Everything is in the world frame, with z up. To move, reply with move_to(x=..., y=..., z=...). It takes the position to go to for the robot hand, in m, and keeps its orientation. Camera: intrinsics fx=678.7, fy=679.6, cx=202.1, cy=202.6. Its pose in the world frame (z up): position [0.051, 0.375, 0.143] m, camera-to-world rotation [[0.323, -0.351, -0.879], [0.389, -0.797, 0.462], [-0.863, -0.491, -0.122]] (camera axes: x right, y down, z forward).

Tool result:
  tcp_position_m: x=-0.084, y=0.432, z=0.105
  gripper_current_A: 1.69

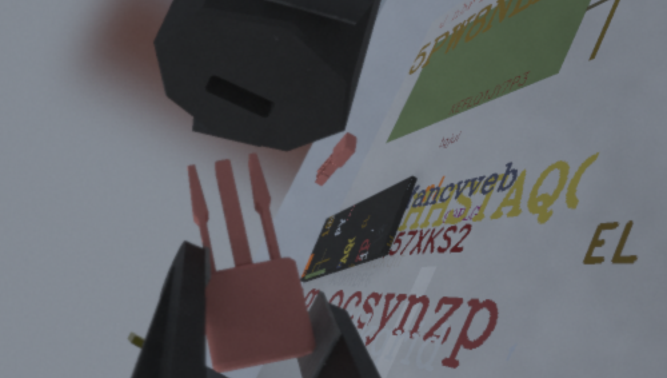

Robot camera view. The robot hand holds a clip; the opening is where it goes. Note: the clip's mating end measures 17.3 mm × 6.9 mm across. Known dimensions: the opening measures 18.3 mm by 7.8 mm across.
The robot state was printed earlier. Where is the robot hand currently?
x=-0.084, y=0.432, z=0.105
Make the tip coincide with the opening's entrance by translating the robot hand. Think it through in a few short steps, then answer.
Now at x=-0.084, y=0.432, z=0.105
Move by x=-0.011, y=0.027, z=0.002
x: -0.084 - 0.011 = -0.095
y: 0.432 + 0.027 = 0.459
z: 0.105 + 0.002 = 0.107
Final answer: move_to(x=-0.095, y=0.459, z=0.107)
